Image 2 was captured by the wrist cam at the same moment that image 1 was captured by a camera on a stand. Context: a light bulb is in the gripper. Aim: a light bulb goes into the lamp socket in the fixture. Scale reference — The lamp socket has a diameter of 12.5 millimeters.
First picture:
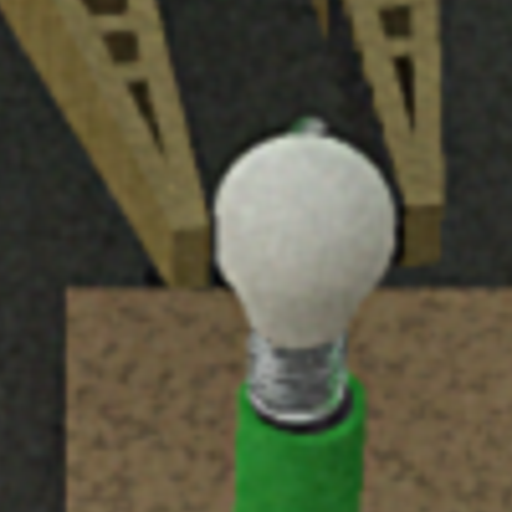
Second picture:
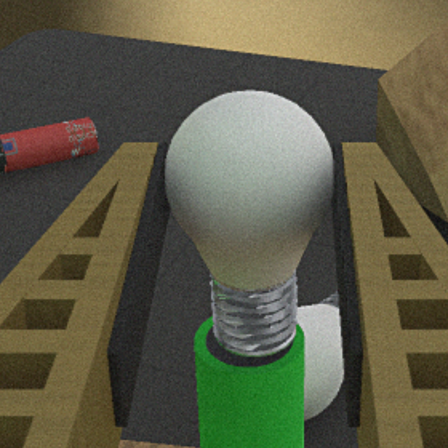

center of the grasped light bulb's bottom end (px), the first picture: (295, 392)
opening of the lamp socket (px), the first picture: (302, 400)
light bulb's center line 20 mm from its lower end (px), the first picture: (301, 263)
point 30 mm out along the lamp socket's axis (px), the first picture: (311, 211)
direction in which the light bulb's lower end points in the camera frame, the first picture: [-0.06, 0.80, 0.59]
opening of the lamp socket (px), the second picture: (249, 339)
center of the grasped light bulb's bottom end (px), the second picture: (255, 331)
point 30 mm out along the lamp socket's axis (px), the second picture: (244, 150)
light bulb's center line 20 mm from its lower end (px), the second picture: (251, 212)
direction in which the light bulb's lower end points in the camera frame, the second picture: [0.01, 0.84, 0.54]
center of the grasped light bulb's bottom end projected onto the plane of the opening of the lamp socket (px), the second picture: (255, 339)
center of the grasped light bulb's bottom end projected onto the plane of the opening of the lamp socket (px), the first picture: (295, 400)
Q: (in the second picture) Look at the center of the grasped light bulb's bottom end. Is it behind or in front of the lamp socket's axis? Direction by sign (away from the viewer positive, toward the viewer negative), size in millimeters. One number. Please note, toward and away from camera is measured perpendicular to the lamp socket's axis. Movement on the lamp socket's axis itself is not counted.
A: -0.1
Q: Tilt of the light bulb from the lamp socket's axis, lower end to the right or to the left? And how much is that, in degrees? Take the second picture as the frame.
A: 1° right
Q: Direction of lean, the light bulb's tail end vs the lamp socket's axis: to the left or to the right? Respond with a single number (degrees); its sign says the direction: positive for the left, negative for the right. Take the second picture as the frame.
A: 1
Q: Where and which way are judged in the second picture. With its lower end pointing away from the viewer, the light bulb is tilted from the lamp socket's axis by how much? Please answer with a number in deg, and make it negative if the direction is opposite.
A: 2
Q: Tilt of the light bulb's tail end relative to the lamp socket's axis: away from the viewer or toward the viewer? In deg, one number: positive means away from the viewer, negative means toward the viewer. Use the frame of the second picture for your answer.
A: -2
